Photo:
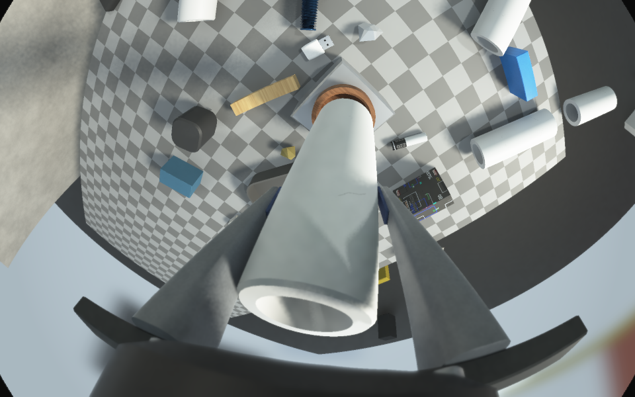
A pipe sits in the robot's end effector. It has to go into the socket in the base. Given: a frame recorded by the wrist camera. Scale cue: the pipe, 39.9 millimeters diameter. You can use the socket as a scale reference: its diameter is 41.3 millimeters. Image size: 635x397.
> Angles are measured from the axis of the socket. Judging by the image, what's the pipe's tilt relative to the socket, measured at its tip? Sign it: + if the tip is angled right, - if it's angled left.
6°
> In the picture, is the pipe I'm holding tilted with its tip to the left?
No
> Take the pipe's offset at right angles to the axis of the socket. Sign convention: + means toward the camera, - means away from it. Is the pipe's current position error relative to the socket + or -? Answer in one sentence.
The error is +.
